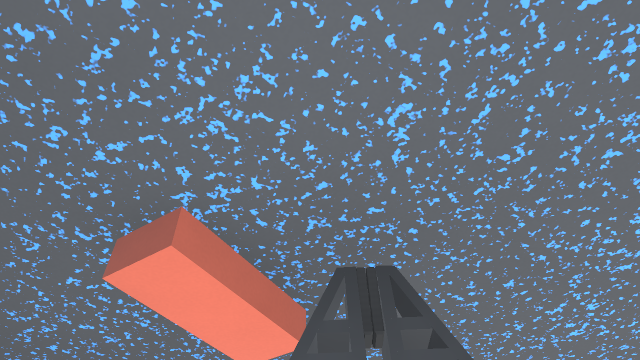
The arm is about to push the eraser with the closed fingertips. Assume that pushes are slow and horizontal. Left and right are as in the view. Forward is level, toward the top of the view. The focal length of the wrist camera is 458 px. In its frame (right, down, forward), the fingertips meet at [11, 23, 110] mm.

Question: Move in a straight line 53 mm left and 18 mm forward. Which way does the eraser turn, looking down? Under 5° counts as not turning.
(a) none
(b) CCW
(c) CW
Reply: b

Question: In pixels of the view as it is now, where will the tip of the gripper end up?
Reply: [121, 229]

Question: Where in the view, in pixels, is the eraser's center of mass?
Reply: [217, 296]

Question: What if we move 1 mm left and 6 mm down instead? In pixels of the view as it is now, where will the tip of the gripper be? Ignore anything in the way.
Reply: [357, 253]
